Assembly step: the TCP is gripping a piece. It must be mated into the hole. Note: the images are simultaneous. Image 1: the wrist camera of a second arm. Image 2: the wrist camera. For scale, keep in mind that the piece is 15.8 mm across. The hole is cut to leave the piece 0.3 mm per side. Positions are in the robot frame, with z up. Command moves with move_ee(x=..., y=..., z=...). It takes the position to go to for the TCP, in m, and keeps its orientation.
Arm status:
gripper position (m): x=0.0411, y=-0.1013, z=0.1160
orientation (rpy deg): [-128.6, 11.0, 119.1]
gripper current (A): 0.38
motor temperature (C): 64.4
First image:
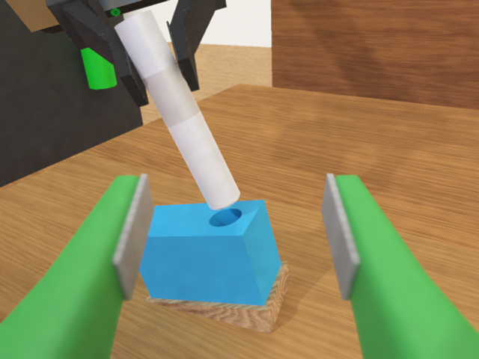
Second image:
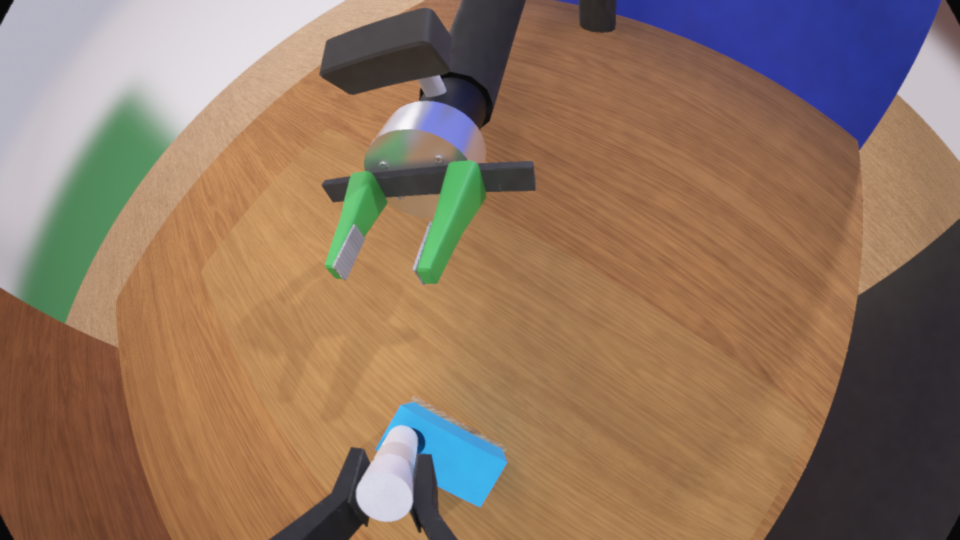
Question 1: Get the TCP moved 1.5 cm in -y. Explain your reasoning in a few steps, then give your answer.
Now at x=0.0411, y=-0.1013, z=0.1160
Move by x=0.0000, y=-0.0150, z=0.0000
x: 0.0411 + 0.0000 = 0.0411
y: -0.1013 - 0.0150 = -0.1163
z: 0.1160 + 0.0000 = 0.1160
Answer: move_ee(x=0.0411, y=-0.1163, z=0.1160)
